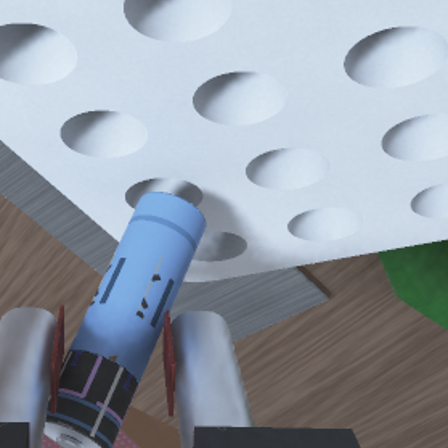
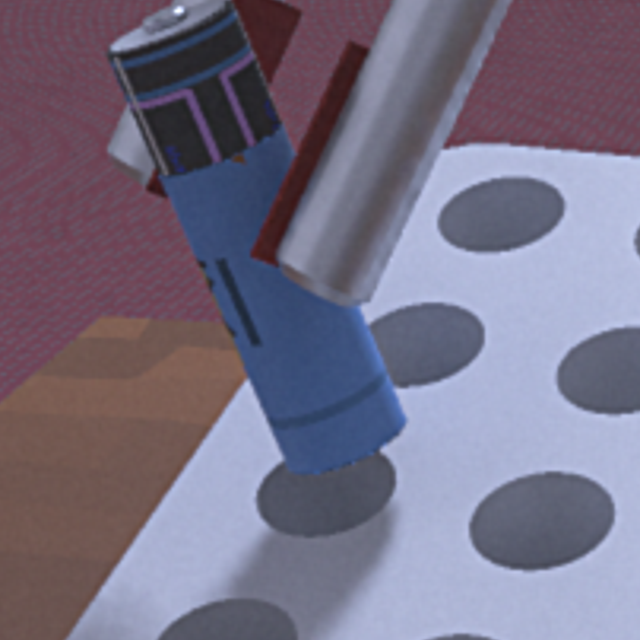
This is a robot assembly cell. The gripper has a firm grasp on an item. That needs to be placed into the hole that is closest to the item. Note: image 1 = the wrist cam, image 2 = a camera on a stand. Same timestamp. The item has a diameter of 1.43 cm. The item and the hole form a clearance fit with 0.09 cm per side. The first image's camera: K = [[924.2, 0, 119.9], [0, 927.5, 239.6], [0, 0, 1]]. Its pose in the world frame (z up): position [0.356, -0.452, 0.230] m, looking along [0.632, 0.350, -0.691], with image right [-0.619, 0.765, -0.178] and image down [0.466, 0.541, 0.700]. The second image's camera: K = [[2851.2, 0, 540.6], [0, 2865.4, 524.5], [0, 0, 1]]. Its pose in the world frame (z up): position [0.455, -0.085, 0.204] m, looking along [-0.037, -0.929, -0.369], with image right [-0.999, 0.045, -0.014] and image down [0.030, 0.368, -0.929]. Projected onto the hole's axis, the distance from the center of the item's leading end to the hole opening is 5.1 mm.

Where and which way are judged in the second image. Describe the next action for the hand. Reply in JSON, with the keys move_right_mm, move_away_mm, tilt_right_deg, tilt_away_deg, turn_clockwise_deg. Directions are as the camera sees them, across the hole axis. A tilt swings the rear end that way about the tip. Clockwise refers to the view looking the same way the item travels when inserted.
{"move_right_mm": -3.6, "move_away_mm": 0.0, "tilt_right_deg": 8, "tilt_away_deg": -20, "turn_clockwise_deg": 0}

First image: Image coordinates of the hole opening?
(163, 197)

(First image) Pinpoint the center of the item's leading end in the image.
(173, 212)

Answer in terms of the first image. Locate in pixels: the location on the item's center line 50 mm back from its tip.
(71, 439)

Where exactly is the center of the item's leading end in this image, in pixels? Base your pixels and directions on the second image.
(348, 446)

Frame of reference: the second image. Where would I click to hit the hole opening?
(326, 489)

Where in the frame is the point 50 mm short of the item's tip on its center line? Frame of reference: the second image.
(167, 24)

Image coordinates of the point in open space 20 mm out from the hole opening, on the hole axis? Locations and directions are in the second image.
(288, 347)

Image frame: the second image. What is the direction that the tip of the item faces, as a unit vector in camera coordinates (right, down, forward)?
[0.35, 0.87, 0.35]

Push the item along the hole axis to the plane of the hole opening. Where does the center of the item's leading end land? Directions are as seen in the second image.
(357, 480)

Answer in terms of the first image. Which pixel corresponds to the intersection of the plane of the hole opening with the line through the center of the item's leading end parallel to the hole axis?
(173, 189)
